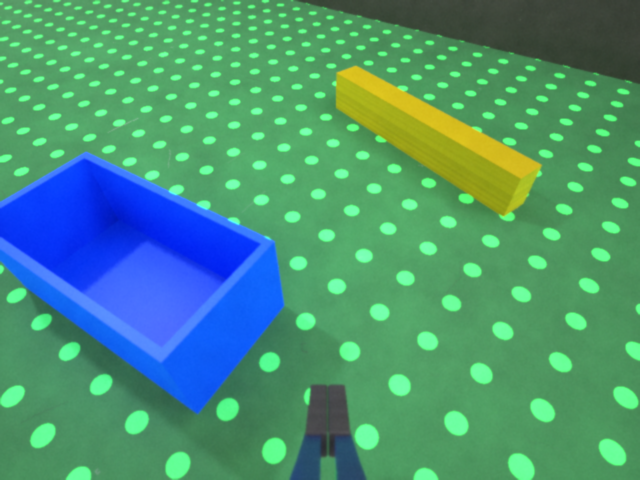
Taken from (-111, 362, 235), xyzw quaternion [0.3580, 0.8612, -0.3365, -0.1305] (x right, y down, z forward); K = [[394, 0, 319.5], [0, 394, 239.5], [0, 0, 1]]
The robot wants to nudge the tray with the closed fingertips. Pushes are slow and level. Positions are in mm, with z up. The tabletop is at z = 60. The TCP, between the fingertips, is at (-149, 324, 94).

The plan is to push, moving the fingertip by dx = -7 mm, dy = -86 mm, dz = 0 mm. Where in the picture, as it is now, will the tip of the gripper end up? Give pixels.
(208, 254)

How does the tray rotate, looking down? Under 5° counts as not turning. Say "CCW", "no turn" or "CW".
CCW

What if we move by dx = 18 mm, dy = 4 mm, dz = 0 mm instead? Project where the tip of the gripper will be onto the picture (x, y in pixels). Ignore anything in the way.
(296, 442)

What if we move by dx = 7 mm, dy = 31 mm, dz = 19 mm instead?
(391, 467)

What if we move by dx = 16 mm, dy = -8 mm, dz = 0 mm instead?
(278, 410)
